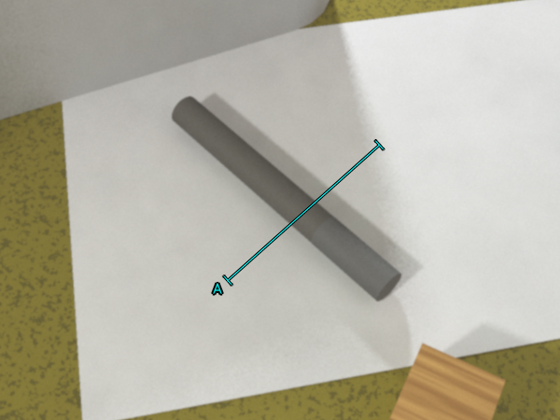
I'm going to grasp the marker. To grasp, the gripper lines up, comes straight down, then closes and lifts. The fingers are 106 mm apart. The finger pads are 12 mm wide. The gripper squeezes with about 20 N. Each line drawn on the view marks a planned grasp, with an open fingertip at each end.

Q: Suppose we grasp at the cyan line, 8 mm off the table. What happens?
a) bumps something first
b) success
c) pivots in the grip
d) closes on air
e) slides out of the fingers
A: b
